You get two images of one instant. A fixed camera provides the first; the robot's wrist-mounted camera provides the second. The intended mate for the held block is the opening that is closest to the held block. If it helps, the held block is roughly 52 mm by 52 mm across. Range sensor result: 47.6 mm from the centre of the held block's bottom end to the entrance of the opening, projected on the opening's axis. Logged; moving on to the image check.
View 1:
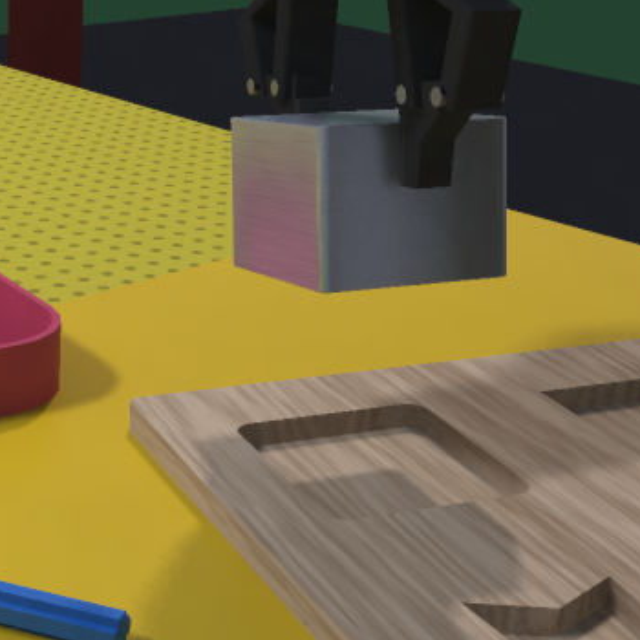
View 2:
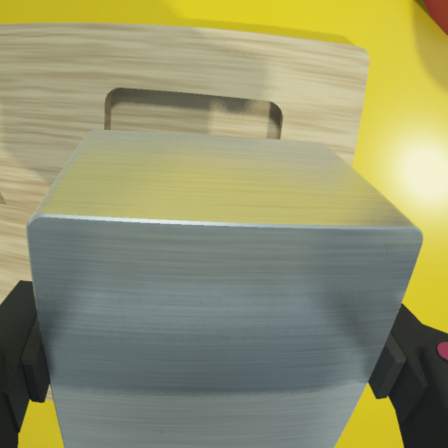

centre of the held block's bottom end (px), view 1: [365, 270]
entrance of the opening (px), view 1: [379, 457]
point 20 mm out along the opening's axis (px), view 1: [385, 385]
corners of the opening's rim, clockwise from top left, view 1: [231, 425], [418, 402], [538, 491], [331, 522]
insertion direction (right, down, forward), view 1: [-0.03, 0.96, 0.27]
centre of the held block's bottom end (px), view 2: [201, 246]
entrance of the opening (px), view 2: [186, 179]
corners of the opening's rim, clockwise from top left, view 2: [105, 86], [285, 103], [260, 263], [104, 242]
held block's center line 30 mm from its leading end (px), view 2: [214, 336]
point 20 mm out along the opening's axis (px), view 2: [177, 203]
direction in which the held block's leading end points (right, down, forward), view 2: [-0.04, -0.36, 0.93]
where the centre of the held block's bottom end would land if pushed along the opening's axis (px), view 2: [217, 175]
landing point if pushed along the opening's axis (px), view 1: [351, 442]
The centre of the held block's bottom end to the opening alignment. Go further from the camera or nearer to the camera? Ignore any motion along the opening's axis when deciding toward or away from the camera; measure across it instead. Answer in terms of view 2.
further
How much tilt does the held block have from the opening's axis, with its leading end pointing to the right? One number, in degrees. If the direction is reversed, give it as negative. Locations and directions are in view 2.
-10.3
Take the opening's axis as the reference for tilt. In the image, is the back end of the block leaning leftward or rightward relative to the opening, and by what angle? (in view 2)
Rightward, 10.3°
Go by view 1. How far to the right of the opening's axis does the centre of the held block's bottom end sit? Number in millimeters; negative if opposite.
-7.3
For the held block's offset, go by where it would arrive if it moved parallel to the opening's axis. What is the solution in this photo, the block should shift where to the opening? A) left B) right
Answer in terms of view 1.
B
